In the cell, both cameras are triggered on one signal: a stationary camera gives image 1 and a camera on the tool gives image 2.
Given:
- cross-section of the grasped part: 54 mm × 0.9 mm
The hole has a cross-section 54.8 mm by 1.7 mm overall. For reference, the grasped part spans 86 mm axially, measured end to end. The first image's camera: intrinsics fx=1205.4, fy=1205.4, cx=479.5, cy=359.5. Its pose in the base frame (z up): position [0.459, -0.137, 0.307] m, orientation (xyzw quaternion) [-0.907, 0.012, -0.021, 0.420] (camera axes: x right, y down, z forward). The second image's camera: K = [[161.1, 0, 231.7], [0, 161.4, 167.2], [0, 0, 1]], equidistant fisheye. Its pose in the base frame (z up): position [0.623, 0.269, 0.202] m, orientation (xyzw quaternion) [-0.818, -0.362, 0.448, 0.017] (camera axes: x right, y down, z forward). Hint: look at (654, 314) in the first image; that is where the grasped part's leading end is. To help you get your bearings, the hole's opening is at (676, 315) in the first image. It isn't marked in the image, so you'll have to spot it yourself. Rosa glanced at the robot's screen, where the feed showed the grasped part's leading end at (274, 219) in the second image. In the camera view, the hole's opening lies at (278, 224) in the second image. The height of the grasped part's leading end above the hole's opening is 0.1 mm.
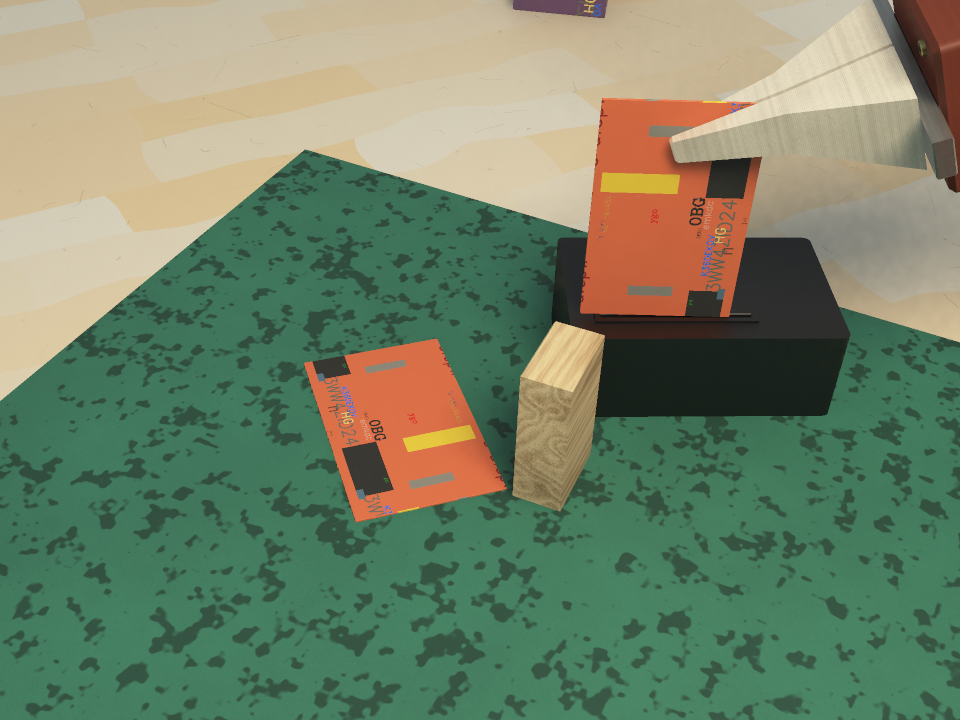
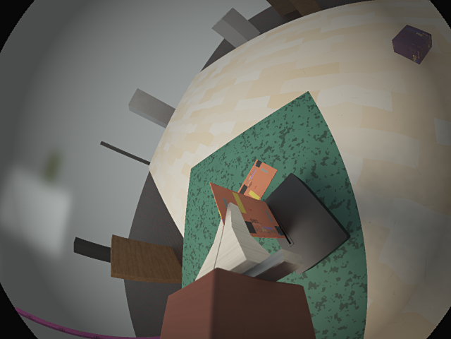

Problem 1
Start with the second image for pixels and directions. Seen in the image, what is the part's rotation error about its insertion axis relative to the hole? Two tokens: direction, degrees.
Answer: clockwise 3
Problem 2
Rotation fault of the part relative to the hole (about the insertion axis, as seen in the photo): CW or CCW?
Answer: CW
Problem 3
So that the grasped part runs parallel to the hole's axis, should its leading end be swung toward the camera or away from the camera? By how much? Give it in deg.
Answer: 0°
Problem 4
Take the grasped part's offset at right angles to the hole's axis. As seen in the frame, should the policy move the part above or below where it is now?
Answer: Below
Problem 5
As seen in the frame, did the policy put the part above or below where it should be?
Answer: Above
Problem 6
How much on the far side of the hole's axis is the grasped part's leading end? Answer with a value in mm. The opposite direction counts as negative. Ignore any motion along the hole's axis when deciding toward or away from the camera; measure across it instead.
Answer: +5.9
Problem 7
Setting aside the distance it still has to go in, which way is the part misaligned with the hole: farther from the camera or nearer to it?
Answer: Farther
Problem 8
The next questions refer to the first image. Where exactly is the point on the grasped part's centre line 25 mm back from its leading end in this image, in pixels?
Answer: (663, 258)
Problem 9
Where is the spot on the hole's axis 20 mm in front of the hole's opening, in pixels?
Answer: (683, 270)
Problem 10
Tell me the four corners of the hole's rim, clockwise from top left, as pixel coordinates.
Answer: (602, 314), (748, 313), (749, 316), (603, 317)
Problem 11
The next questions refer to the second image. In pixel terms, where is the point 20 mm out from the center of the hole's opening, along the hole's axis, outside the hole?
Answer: (268, 223)
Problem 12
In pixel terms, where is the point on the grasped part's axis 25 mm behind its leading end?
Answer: (262, 216)
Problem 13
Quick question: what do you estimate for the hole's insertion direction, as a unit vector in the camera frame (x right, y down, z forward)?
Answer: [0.72, 0.35, 0.60]
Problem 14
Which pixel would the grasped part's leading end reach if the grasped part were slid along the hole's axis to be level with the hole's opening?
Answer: (275, 219)
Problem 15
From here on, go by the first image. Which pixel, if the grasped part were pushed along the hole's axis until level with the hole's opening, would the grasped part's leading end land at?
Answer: (654, 315)
